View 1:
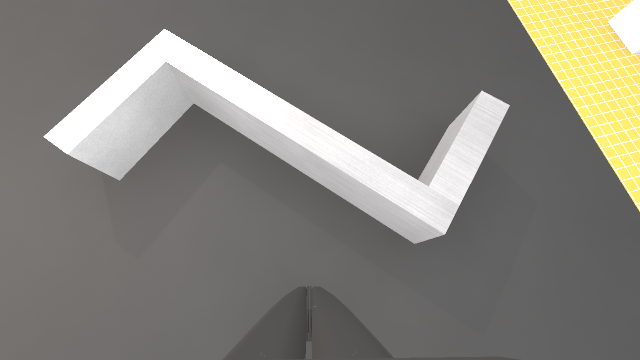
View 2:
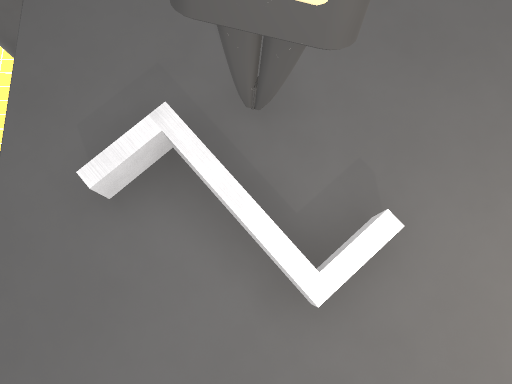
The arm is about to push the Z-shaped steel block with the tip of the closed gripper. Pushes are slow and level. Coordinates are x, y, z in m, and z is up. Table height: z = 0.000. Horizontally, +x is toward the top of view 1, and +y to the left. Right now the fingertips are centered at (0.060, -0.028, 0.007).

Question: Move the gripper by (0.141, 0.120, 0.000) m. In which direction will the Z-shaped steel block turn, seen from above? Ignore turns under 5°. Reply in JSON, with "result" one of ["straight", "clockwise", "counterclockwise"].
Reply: {"result": "clockwise"}

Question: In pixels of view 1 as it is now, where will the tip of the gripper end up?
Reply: (113, 47)

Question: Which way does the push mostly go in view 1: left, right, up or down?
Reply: up

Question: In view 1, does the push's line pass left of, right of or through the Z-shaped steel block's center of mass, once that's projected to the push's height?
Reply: Left of it
